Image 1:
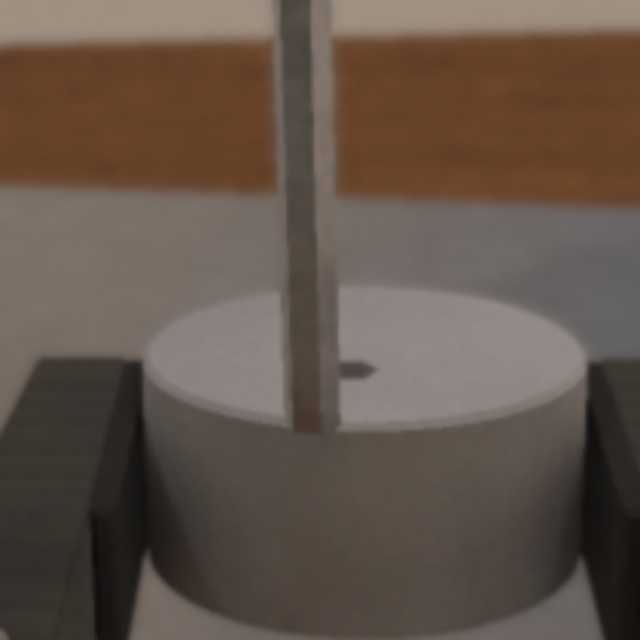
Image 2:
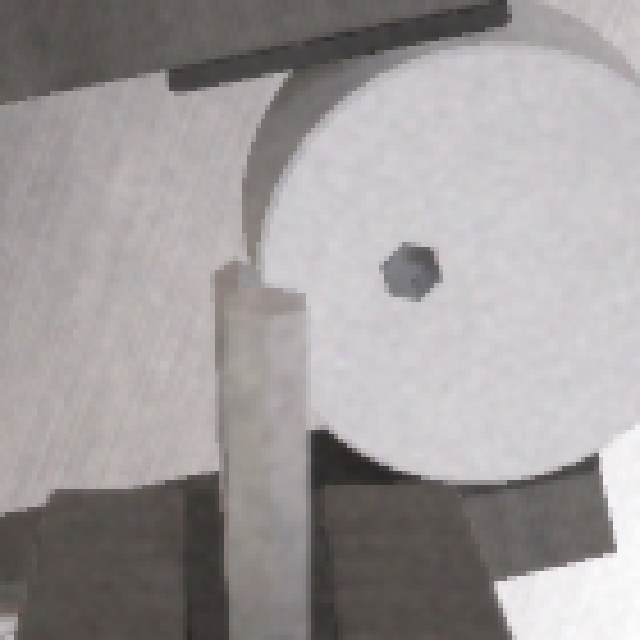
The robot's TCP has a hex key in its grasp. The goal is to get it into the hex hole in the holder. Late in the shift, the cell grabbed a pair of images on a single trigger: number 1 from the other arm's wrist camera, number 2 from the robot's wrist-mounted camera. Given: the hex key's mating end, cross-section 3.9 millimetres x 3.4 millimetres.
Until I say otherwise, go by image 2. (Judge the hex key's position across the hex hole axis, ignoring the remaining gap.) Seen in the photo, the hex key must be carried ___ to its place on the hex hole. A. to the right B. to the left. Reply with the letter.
A

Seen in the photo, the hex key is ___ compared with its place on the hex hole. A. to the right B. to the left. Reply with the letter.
B

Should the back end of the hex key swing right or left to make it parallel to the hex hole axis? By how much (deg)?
3 degrees right

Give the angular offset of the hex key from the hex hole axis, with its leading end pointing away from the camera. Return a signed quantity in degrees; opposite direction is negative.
1

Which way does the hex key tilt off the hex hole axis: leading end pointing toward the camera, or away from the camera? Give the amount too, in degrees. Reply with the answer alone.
1 degree away
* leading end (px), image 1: (312, 426)
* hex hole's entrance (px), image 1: (346, 369)
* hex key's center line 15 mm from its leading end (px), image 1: (307, 212)
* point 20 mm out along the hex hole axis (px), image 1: (347, 104)
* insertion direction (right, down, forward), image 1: [0.00, 0.98, 0.22]
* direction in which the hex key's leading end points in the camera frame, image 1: [0.02, 0.96, 0.27]
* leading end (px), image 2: (236, 283)
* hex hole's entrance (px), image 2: (411, 272)
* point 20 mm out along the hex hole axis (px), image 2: (451, 377)
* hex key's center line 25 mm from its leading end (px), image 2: (244, 416)
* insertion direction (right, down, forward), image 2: [-0.07, -0.31, 0.95]
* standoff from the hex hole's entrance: 0.2 mm
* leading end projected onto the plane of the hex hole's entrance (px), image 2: (236, 281)
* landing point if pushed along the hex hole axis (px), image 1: (312, 430)

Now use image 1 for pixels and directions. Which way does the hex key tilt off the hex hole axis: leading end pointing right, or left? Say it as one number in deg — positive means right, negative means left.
1
